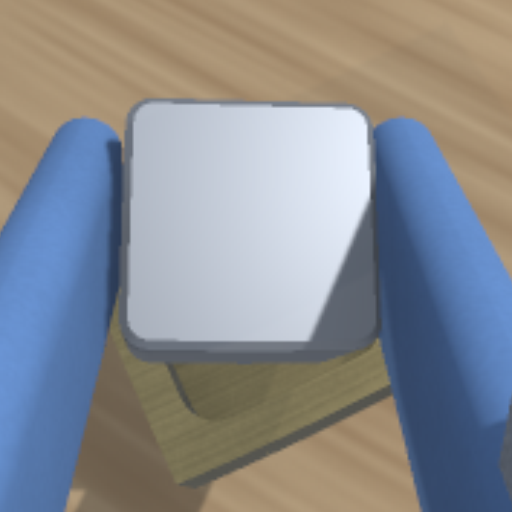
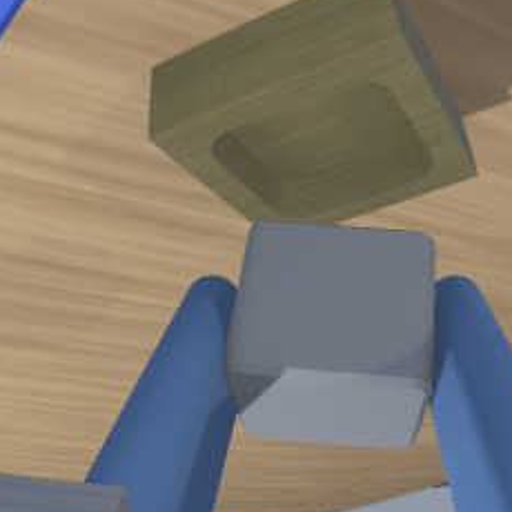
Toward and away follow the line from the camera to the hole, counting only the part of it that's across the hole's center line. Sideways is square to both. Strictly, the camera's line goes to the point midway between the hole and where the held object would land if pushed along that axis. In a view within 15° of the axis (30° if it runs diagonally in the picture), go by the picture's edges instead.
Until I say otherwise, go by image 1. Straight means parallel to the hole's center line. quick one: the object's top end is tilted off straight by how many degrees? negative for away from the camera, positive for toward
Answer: +11°
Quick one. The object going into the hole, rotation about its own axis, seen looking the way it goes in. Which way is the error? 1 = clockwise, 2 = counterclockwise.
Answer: 1
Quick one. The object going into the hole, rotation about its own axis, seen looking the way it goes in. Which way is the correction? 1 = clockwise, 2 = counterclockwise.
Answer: 2
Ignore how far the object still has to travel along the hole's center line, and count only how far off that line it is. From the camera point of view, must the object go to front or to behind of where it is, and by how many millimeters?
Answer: To behind, 1.6 mm
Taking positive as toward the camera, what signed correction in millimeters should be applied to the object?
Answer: -1.6 mm
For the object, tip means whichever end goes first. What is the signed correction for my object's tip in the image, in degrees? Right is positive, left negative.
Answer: 9°
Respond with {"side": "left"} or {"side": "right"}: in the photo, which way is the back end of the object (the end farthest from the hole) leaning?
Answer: {"side": "right"}
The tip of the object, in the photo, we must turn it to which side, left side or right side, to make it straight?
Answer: right
